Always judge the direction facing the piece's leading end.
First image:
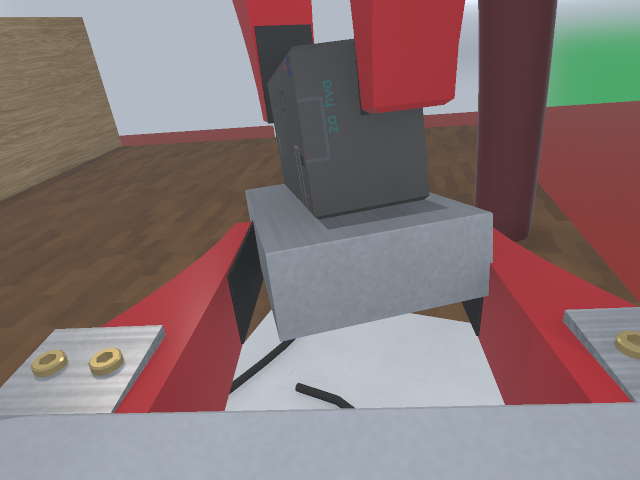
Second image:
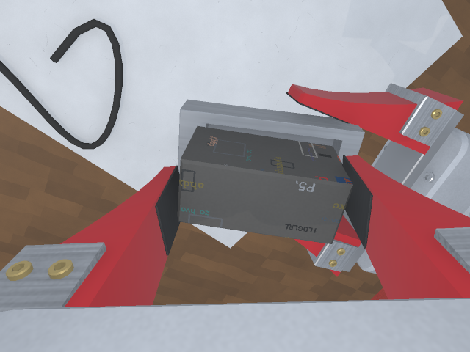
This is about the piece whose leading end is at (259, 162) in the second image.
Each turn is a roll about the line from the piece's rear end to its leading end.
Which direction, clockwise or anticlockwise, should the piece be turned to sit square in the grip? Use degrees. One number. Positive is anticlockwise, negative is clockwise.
-13
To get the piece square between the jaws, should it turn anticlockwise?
No
